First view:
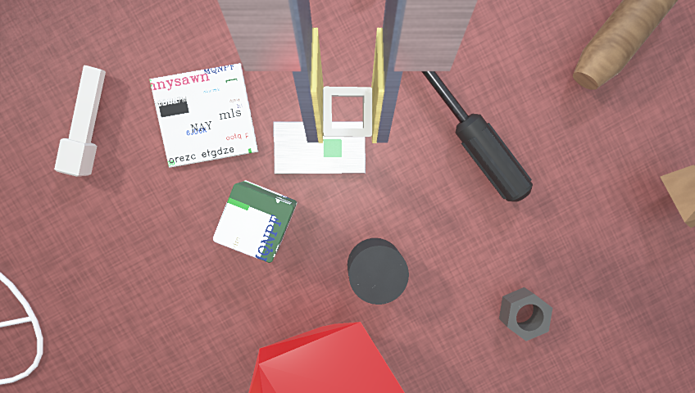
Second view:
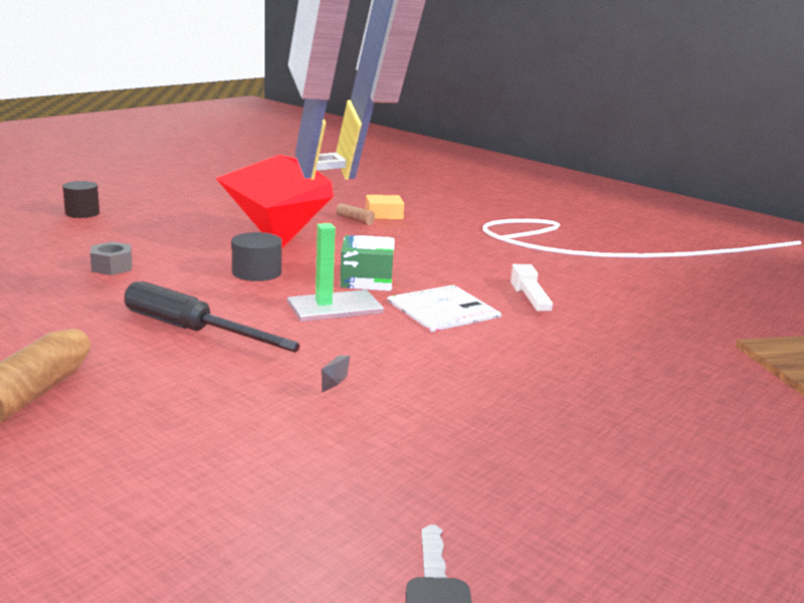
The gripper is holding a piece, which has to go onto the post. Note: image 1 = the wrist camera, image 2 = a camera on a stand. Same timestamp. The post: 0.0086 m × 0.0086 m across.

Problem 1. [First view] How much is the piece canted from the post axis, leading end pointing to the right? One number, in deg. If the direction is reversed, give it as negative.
-3.1

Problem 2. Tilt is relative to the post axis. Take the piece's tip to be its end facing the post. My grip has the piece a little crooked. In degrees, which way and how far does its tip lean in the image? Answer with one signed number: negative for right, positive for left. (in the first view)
3.1°

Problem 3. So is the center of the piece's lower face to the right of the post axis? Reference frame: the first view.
yes

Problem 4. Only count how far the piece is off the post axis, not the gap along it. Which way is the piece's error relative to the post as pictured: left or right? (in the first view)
Right

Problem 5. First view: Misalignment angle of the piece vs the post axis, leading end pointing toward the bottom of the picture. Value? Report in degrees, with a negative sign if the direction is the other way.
0.1

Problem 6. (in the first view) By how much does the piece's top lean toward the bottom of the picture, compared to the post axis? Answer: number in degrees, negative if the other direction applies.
-0.1

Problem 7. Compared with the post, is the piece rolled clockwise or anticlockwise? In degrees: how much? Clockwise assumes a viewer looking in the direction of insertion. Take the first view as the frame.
0.3° clockwise

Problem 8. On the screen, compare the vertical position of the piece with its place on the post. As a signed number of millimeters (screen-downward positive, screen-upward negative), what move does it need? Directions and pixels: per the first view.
+13 mm

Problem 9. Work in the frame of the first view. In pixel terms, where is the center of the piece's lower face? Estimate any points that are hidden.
[346, 112]

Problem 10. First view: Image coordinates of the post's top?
[332, 148]

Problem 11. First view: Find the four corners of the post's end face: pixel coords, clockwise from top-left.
[323, 138], [341, 138], [341, 157], [323, 157]

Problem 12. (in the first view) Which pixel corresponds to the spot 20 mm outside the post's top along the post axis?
[332, 147]

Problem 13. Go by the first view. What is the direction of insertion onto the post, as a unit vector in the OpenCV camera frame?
[-0.04, -0.10, 0.99]

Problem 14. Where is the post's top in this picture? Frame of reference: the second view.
[326, 225]

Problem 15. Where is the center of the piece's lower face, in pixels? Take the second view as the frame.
[326, 165]

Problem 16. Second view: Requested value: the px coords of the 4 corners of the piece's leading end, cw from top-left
[306, 162], [336, 160], [346, 167], [315, 170]

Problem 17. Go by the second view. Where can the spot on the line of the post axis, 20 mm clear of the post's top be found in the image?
[327, 193]

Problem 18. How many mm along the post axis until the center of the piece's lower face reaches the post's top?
40 mm

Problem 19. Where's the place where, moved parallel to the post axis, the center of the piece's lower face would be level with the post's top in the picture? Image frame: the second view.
[324, 233]

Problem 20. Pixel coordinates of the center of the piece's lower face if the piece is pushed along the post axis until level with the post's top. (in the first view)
[343, 120]

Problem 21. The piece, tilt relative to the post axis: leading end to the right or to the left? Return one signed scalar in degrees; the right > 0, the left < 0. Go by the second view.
3.0

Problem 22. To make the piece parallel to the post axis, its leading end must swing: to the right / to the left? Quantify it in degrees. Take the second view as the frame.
3.0° left
